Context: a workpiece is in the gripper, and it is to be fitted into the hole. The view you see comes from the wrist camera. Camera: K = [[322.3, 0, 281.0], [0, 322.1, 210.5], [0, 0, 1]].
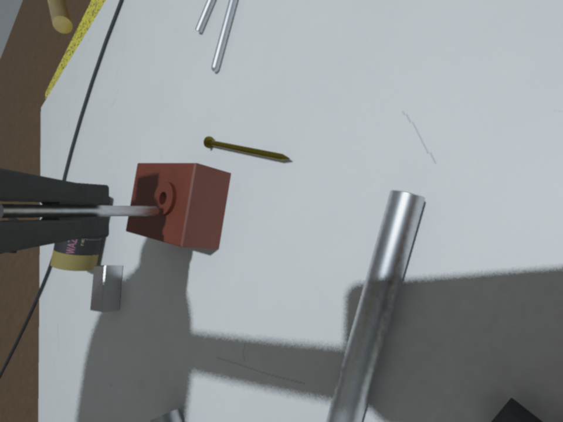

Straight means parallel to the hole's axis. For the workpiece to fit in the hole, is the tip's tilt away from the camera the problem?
Yes

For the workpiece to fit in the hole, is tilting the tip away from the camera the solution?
No

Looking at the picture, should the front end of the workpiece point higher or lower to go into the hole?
lower

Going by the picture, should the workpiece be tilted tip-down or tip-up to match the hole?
tip-down

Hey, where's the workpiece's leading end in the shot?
(158, 211)

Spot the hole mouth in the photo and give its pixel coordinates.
(162, 198)

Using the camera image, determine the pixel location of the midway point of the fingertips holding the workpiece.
(99, 210)

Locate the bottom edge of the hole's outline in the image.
(161, 204)

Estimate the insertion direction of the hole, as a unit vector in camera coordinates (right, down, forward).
[0.62, 0.13, 0.78]

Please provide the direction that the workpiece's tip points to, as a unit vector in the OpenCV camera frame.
[0.50, 0.00, 0.87]

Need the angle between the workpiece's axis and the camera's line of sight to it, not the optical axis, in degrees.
51

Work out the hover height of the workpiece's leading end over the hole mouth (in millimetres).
1.4

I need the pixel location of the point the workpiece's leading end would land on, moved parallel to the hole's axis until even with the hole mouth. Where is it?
(161, 211)

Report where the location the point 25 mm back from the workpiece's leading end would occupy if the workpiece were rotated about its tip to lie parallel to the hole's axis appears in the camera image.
(96, 202)
